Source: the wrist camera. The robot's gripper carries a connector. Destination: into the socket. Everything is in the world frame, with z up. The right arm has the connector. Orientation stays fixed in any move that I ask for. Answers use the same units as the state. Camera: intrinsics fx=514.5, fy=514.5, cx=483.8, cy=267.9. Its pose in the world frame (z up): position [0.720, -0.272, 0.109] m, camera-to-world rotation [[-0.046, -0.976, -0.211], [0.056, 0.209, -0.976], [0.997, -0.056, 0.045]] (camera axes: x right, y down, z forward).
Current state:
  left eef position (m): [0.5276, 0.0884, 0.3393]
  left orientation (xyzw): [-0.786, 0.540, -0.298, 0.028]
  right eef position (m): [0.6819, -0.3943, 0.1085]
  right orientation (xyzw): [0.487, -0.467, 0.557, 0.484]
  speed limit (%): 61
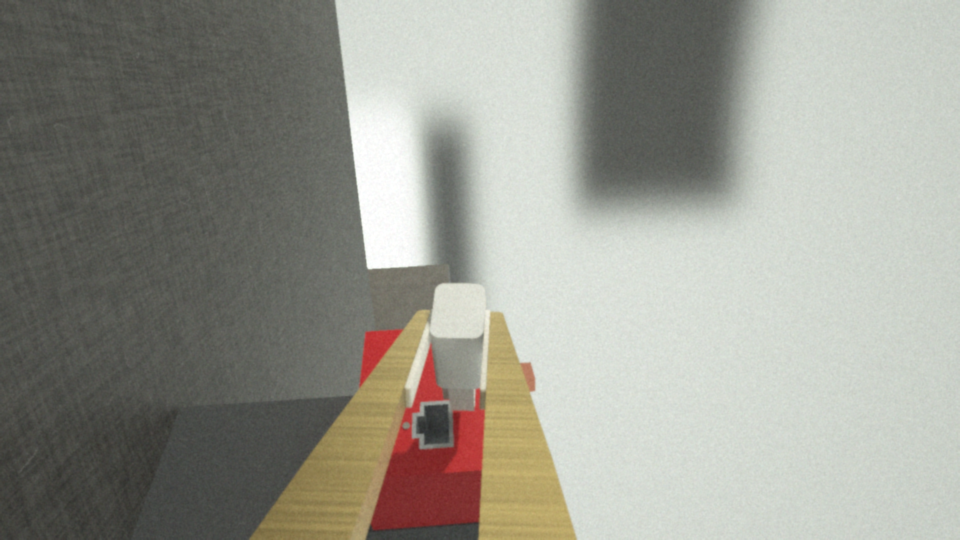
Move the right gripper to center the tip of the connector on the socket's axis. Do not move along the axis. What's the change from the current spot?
[-0.0027, 0.0040, -0.0083]
